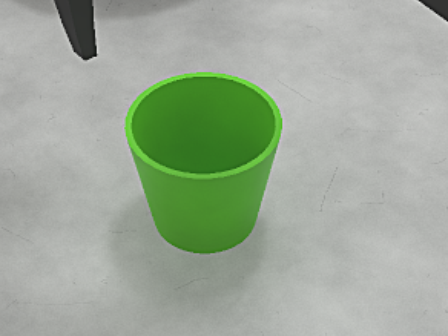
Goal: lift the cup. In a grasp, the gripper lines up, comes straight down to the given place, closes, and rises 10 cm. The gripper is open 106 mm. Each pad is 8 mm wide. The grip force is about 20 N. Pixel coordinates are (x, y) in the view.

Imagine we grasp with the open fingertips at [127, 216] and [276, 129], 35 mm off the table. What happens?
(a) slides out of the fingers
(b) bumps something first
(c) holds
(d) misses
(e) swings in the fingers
c
